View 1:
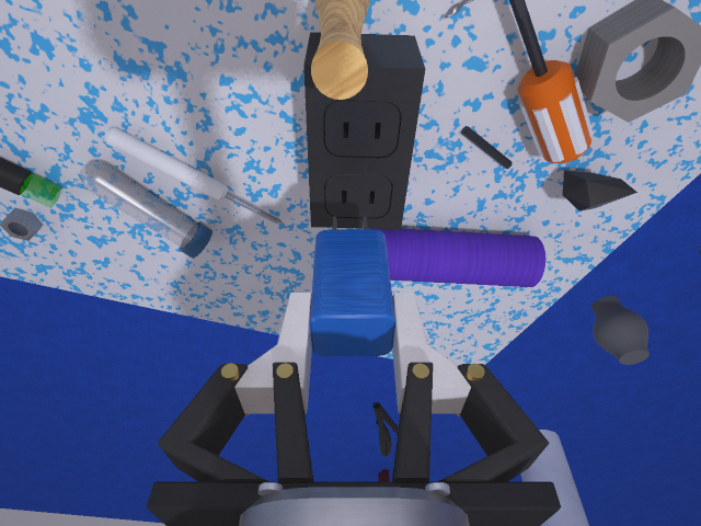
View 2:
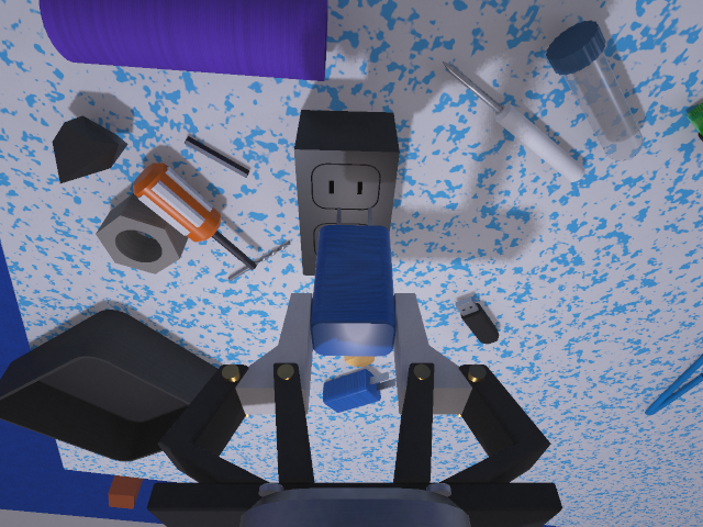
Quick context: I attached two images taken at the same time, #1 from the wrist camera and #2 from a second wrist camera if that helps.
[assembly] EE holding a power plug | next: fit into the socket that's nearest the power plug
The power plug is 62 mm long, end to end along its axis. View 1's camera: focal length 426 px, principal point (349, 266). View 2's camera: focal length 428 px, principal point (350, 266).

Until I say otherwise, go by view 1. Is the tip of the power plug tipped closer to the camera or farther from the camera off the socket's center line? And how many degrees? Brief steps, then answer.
Tip at (349, 221)
50 mm back along its center line: (351, 310)
If it were straight, that would be at (349, 314)
The difference has a component of 4.5 px closer to the camera
At about 1.82 px/mm, that's 4.5 / 1.82 = 2.5 mm
Its tail end leans asin(2.5 / 50) = 3° that way, so its tip points farther from the camera
Answer: Farther, 3°

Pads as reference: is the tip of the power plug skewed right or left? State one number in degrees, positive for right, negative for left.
-1

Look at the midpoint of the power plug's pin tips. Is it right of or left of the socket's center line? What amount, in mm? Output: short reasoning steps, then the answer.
Tip at (349, 221), socket at (358, 197)
Gap along the axis ≈ 17.6 mm
Pushed straight in, it lands at (349, 197)
Its miss has a component of 8.4 px left
Scale that way ≈ 2.19 px/mm
Offset = 8.4 / 2.19 = 3.8 mm
Answer: Left, 3.8 mm

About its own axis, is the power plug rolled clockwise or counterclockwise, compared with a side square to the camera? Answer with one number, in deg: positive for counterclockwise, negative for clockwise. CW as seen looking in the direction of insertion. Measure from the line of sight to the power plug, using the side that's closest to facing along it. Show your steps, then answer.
Across its tip, its midline runs from (333, 221) to (366, 221)
Square to the camera, that would run from (333, 222) to (366, 221)
So it's rolled about 1° clockwise
Answer: -1
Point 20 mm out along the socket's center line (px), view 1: (358, 225)
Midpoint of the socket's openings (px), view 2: (345, 187)
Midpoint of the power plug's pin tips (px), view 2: (354, 212)
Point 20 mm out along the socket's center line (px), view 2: (345, 216)
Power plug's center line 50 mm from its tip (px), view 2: (353, 310)
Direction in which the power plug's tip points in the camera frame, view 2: [0.01, -0.75, 0.66]
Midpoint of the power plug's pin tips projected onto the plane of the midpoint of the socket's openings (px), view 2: (354, 188)

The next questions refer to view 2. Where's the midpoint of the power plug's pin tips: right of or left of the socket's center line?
Right

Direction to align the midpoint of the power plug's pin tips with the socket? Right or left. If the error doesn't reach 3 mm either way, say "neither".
Left
